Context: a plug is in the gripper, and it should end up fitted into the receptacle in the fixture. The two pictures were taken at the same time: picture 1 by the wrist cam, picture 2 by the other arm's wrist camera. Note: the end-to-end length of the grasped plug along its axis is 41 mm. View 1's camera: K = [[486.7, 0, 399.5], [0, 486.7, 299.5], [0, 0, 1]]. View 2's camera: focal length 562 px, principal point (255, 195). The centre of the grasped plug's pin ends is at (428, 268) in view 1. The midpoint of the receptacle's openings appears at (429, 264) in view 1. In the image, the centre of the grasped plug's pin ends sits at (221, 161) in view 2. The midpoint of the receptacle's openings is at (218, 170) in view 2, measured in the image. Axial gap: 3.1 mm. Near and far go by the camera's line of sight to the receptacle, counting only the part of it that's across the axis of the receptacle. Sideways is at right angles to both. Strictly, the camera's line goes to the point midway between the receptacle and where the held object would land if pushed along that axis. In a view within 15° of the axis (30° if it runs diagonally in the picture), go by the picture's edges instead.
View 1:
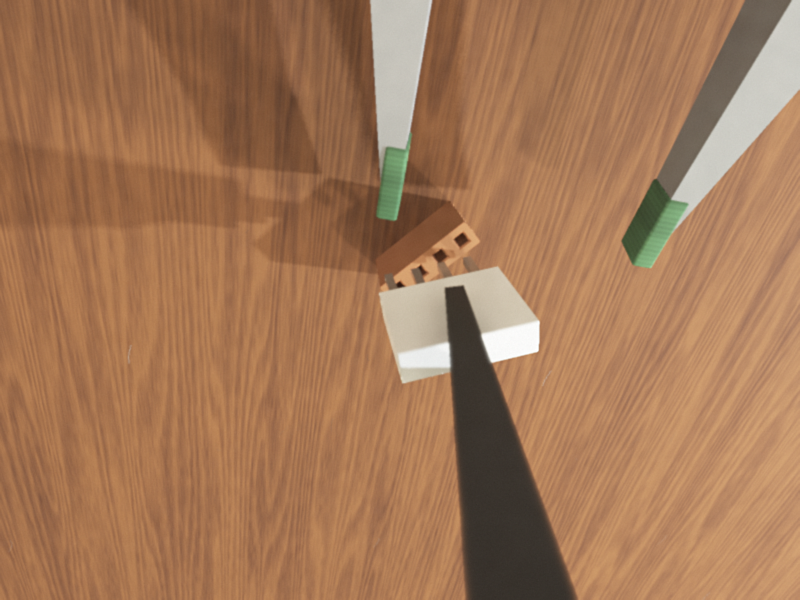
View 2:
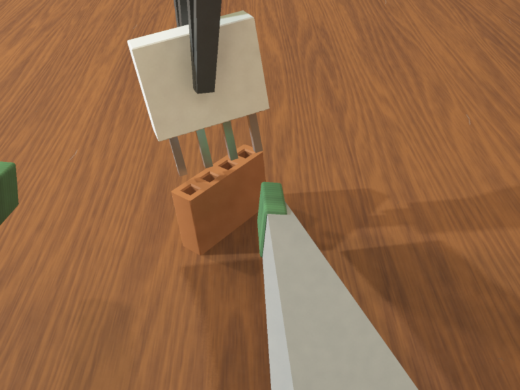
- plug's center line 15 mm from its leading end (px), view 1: (441, 294)
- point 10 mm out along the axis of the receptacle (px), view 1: (435, 279)
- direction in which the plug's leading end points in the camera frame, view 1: [-0.19, -0.53, 0.83]
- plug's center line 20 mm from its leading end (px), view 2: (206, 100)
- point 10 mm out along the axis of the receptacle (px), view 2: (214, 142)
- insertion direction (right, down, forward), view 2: [0.09, 0.81, 0.57]
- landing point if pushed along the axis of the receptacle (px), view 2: (222, 170)
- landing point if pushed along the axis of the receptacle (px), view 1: (426, 264)

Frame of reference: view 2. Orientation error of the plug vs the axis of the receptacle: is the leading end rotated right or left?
right

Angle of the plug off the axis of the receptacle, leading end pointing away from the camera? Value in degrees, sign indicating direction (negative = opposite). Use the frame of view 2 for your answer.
-3.2

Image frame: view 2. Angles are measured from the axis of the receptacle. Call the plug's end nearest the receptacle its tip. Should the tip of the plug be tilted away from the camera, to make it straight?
Yes

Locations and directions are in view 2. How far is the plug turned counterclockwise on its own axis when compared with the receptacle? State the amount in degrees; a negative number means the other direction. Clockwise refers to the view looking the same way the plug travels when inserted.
-30.0

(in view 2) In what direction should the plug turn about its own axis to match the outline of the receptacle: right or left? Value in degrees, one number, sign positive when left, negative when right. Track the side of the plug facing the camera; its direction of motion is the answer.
-30.0

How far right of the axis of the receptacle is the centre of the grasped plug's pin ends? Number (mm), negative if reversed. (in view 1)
-0.9

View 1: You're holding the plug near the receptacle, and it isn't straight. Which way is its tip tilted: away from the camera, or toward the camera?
toward

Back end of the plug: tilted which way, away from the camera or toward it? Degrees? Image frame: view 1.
Away from the camera, 4.6°
